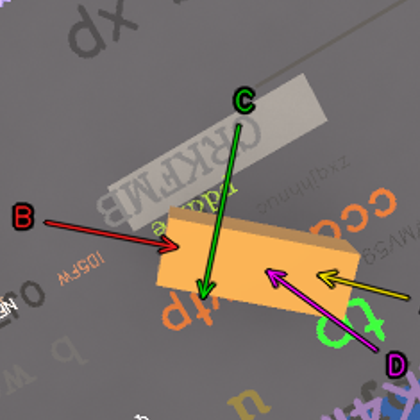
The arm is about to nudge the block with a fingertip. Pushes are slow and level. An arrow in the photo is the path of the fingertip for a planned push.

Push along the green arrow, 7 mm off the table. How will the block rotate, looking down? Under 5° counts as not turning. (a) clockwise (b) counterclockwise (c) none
b
